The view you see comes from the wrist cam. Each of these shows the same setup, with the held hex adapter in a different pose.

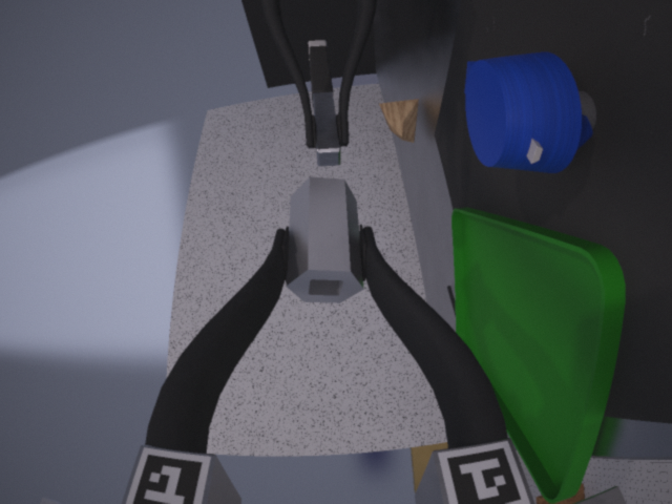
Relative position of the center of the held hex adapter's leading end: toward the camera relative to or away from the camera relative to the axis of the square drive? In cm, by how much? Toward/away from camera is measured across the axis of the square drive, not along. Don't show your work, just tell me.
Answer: 0.14 cm toward
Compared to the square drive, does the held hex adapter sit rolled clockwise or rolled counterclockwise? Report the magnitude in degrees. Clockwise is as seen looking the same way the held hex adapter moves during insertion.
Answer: 7.7° clockwise
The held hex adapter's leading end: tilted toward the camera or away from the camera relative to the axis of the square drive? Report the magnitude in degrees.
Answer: 2.0° away
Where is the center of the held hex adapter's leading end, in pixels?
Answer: (324, 197)
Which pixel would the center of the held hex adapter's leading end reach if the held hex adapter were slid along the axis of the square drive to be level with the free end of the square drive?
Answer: (320, 158)
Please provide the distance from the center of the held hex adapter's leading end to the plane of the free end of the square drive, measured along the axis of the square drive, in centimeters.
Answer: 2.79

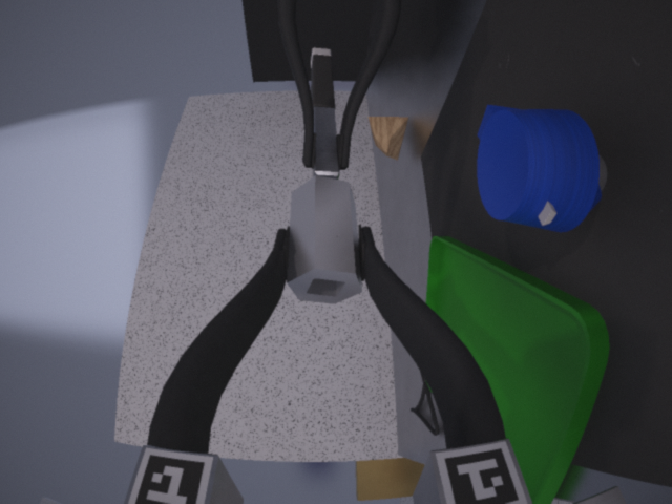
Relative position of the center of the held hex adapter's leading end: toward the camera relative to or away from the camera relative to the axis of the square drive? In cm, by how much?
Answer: 0.24 cm toward
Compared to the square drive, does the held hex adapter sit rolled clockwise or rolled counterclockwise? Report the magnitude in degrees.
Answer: 8.6° clockwise
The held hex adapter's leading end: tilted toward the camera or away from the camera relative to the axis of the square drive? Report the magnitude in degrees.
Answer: 2.4° away
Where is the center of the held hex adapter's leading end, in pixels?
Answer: (324, 197)
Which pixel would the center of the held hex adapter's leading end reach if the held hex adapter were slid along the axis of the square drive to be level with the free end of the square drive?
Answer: (323, 178)
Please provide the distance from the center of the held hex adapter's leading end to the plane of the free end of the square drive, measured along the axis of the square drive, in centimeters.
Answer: 1.24

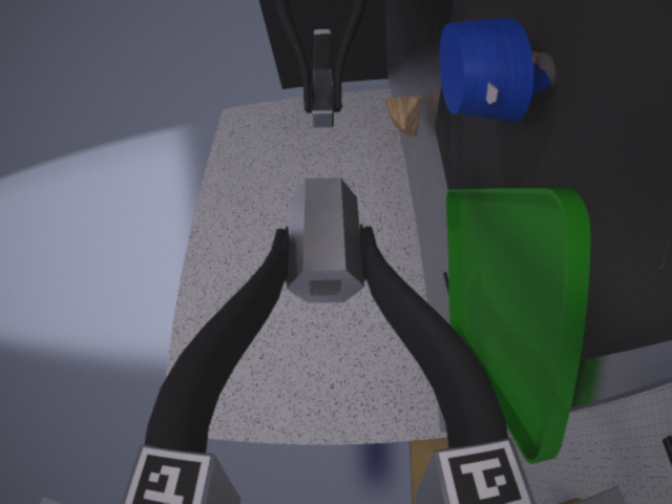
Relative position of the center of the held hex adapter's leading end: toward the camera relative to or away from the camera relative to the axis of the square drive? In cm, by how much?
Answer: 0.00 cm
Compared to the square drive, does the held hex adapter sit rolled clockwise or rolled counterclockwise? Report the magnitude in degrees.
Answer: 0.0°
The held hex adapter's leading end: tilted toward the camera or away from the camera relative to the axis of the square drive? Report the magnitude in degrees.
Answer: 0.0°
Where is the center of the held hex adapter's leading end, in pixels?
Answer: (324, 197)
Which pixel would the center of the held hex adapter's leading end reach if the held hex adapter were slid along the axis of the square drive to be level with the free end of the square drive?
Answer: (323, 120)
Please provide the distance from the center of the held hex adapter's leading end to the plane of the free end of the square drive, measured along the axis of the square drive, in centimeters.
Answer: 6.35

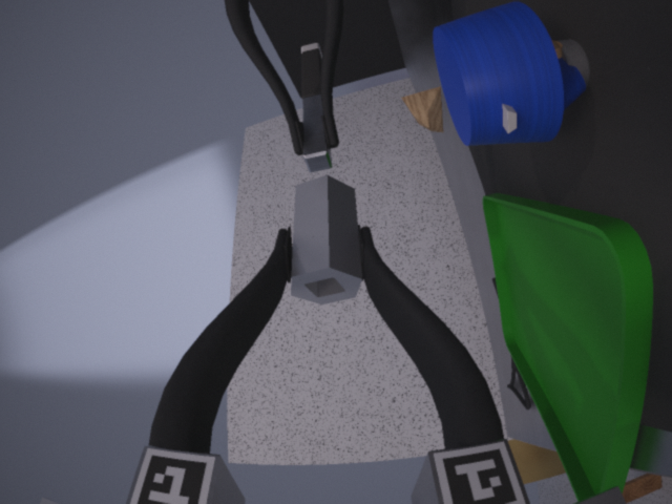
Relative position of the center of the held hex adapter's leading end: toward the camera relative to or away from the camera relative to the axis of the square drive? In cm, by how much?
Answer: 0.25 cm away
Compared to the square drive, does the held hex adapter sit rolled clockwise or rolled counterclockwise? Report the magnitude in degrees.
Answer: 10.9° counterclockwise
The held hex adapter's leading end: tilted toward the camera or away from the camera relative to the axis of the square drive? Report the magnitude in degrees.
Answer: 0.5° away
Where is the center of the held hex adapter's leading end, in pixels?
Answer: (323, 197)
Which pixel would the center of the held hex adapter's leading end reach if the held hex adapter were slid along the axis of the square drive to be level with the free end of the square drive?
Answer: (321, 167)
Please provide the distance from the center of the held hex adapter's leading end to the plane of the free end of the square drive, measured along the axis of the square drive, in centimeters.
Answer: 2.16

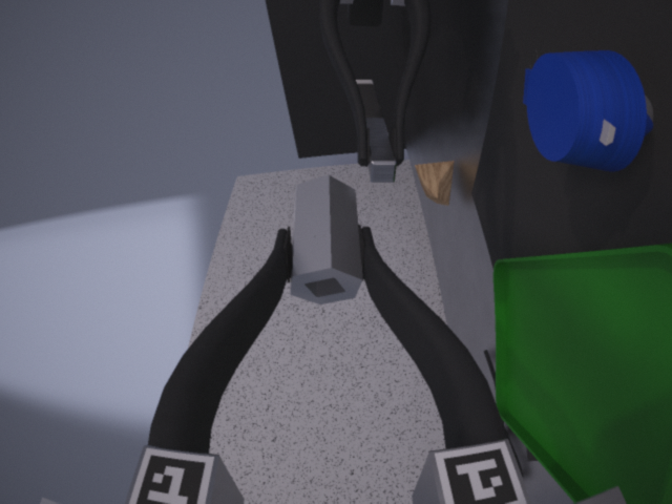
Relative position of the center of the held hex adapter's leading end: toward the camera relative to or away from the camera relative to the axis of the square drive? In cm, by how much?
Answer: 0.30 cm away
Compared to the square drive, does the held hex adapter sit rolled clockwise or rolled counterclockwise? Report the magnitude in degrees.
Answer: 20.4° counterclockwise
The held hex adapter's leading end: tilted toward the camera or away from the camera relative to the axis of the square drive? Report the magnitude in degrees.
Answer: 12.0° toward
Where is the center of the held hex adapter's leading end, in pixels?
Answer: (323, 197)
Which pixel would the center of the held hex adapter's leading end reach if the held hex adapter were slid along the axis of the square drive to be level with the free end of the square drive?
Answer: (324, 183)
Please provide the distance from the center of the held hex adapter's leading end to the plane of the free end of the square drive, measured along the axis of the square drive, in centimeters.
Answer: 1.24

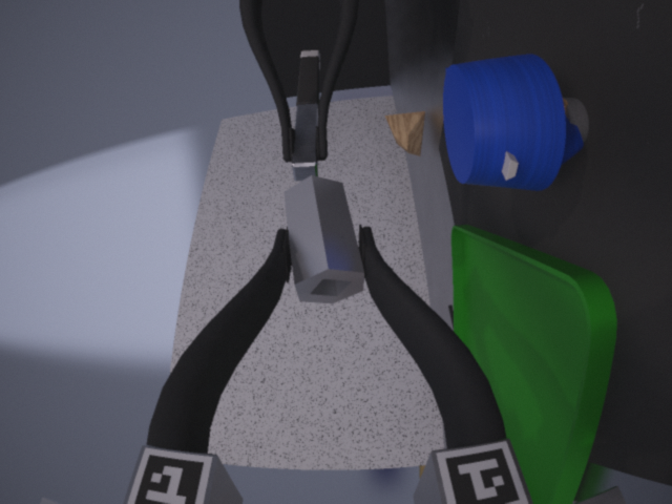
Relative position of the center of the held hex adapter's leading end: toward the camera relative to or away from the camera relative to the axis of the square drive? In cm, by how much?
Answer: 0.12 cm toward
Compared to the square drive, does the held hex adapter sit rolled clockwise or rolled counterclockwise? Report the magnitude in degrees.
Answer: 29.0° clockwise
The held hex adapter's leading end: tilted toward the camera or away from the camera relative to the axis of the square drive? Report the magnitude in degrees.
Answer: 0.7° toward
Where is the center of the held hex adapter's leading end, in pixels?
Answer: (314, 197)
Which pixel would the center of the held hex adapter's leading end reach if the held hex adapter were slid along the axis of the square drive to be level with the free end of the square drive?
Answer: (314, 172)
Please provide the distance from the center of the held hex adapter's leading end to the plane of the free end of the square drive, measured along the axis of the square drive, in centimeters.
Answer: 1.77
